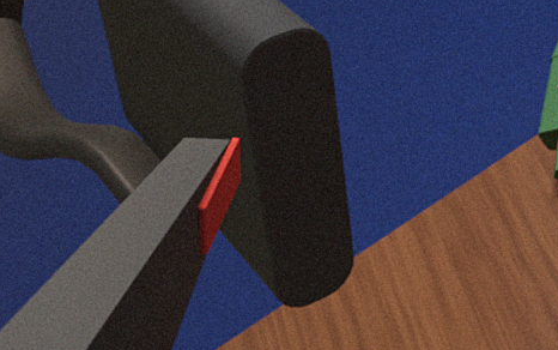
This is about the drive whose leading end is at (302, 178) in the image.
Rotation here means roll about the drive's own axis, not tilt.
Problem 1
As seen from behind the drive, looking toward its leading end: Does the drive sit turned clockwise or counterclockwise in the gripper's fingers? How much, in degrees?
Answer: Clockwise, 18 deg
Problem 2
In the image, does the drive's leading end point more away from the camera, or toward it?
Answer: Toward
